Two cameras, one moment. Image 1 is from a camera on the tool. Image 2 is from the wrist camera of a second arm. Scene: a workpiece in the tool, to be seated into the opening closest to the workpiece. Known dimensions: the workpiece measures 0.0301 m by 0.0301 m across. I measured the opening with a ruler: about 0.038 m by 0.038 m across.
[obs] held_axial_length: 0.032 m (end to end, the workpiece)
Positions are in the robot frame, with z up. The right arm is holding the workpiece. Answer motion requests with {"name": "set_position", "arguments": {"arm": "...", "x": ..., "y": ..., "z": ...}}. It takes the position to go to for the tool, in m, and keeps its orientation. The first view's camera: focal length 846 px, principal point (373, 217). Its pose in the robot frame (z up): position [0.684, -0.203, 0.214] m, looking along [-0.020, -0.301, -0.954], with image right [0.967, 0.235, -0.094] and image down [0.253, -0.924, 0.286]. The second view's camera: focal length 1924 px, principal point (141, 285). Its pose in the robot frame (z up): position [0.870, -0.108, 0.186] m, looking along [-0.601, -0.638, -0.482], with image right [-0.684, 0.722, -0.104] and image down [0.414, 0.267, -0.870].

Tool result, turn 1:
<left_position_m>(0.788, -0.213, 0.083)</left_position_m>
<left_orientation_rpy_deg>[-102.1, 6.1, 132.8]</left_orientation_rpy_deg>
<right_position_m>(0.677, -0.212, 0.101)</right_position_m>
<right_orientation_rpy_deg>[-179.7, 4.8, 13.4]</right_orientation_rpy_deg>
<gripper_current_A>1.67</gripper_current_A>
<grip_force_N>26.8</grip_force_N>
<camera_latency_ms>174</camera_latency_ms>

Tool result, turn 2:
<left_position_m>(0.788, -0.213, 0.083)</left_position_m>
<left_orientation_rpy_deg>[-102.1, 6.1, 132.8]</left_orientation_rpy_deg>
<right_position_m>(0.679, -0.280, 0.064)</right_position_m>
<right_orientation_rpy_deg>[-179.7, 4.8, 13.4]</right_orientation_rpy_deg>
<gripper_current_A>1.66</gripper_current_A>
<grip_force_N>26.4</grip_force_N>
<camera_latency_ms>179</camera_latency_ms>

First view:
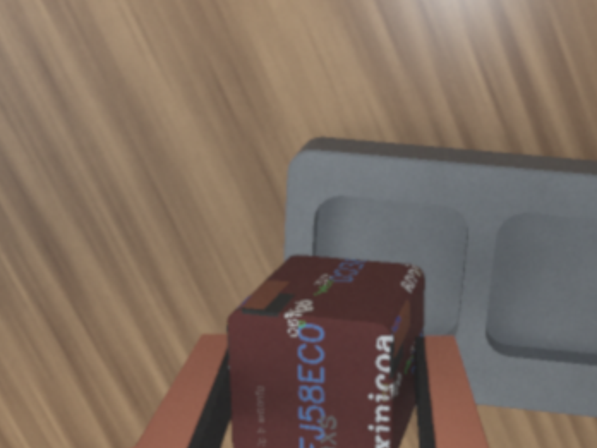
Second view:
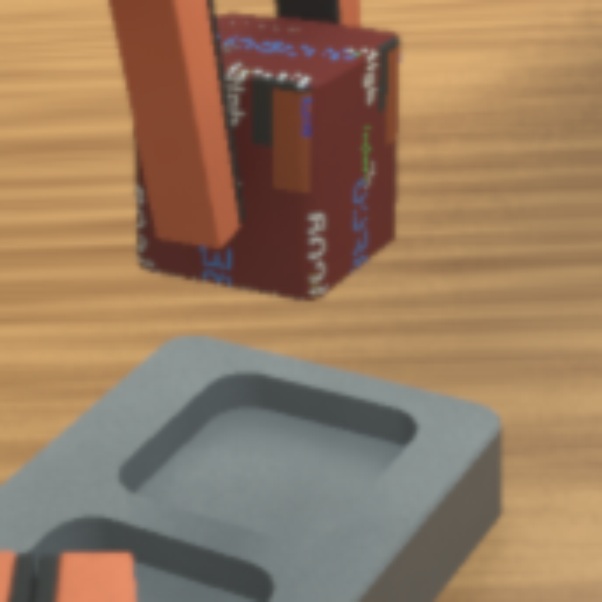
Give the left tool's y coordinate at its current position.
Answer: -0.213

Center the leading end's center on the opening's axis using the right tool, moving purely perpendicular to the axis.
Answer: {"name": "set_position", "arguments": {"arm": "right", "x": 0.683, "y": -0.279, "z": 0.064}}

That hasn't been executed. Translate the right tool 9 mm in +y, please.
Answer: {"name": "set_position", "arguments": {"arm": "right", "x": 0.679, "y": -0.271, "z": 0.064}}
